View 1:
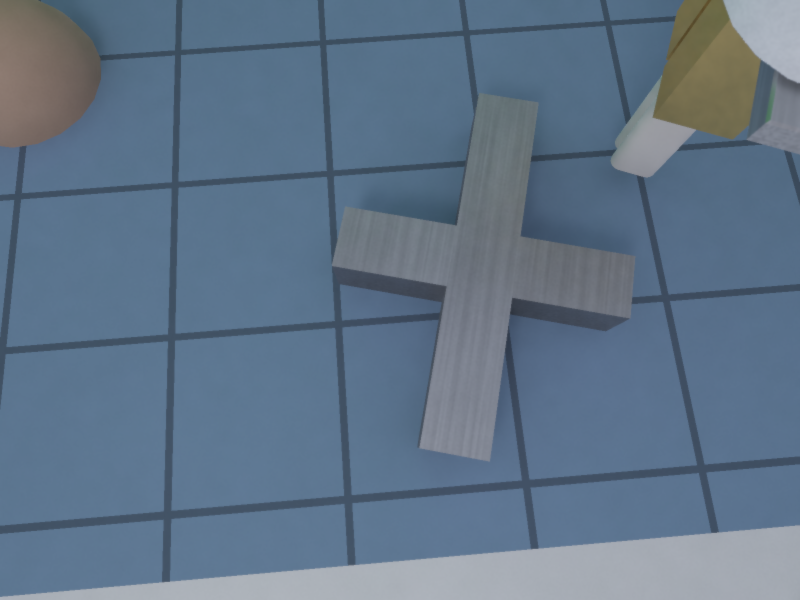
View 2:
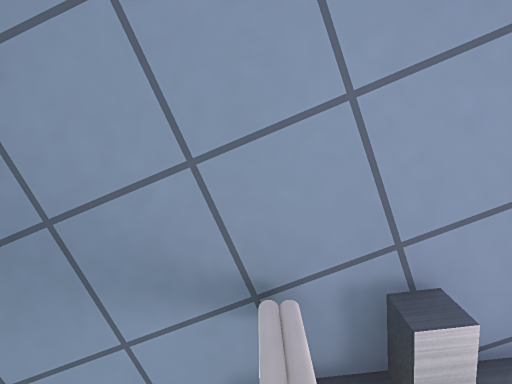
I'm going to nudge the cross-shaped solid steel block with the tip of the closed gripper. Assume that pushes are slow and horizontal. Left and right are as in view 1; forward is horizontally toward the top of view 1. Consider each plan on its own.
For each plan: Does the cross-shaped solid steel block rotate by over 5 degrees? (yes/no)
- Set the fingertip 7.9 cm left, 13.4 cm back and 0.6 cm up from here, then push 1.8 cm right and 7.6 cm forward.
no
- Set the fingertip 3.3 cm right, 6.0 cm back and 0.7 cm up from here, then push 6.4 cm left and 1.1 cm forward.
no
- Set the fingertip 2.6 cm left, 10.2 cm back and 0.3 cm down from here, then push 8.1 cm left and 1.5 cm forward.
yes
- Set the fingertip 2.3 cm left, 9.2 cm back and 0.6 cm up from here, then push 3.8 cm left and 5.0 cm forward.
no
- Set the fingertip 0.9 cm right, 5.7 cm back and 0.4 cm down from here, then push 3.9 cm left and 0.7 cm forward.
no
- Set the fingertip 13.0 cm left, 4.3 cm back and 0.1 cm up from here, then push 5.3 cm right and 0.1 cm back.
no
